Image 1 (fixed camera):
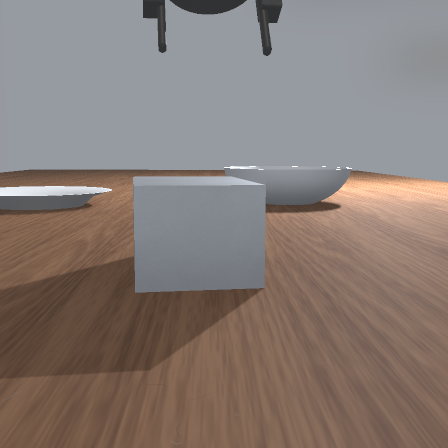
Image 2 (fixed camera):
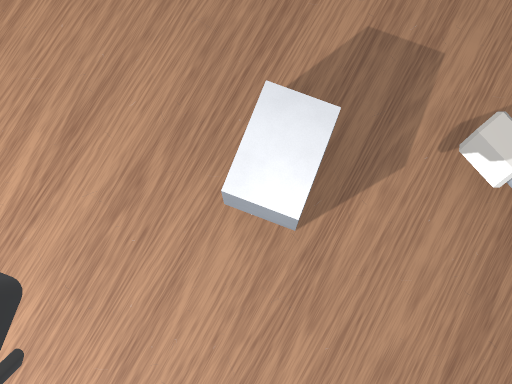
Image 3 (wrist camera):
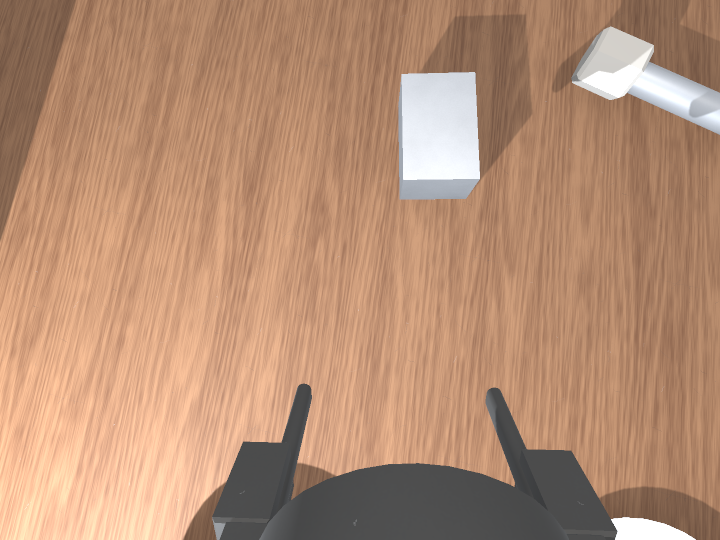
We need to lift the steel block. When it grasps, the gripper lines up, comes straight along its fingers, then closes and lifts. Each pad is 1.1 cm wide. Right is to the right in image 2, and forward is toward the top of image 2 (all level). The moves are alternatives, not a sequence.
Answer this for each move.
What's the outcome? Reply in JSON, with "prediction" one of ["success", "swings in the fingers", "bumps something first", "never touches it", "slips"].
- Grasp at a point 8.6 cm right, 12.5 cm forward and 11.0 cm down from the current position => {"prediction": "swings in the fingers"}
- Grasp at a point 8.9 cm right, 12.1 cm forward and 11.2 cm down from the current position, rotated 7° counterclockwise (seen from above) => {"prediction": "swings in the fingers"}
